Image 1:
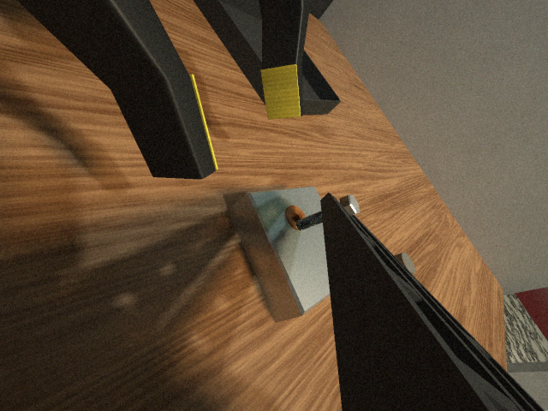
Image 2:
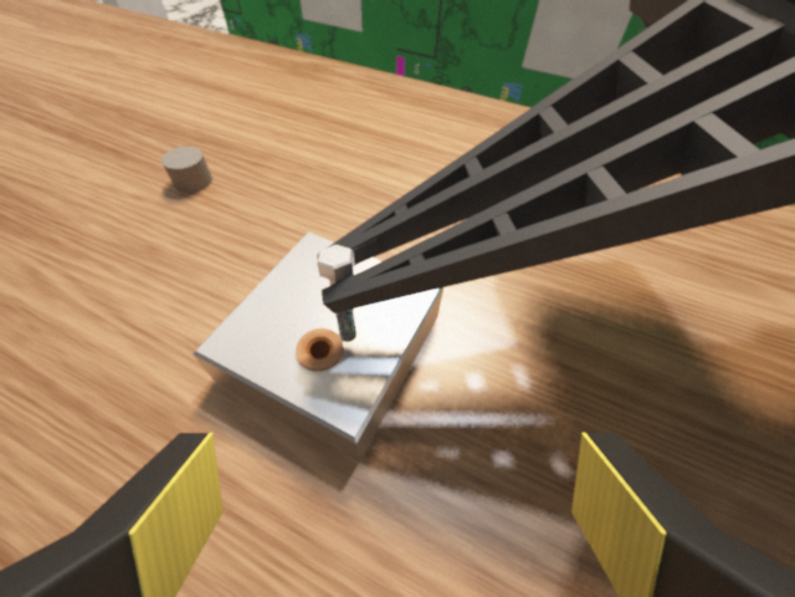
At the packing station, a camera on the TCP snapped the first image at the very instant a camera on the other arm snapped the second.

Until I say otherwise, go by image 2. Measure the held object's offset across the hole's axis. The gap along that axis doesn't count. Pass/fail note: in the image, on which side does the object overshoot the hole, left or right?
Right
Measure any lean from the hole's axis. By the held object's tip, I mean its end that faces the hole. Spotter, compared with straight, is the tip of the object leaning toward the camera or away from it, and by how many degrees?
Toward the camera, 10.3°
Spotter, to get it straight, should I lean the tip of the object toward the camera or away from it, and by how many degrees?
Away from the camera, 10.3°
